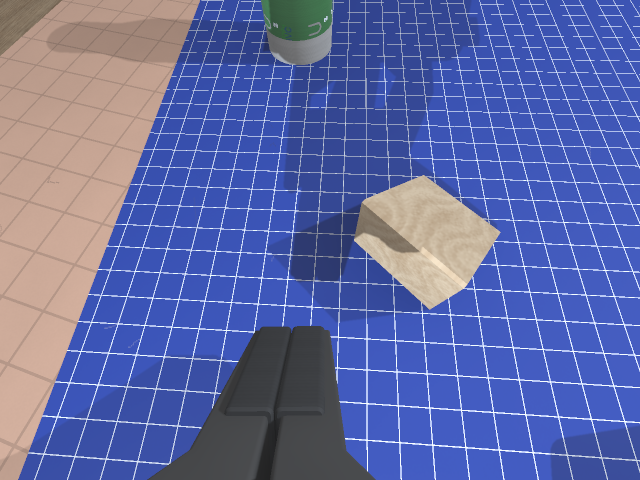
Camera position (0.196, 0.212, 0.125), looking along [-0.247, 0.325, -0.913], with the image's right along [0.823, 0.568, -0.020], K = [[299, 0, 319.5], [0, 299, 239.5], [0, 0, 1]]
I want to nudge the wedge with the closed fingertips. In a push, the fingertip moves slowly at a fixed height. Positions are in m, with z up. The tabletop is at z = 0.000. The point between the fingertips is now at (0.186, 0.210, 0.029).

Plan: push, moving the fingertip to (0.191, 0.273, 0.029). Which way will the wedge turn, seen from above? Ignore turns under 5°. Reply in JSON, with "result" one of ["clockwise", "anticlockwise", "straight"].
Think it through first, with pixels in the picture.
The push goes from (293, 359) to (408, 214).
In the picture, it goes mostly up.
The center of mass is at (423, 236). Projected to the push's height, it's at (437, 217).
The push's line passes left of the center of mass.
Pushing up, left of the center of mass, turns it clockwise.
Answer: {"result": "clockwise"}

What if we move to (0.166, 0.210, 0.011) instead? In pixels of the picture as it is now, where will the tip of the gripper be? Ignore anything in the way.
(254, 328)

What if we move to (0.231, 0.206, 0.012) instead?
(407, 462)

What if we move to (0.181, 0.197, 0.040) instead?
(241, 391)
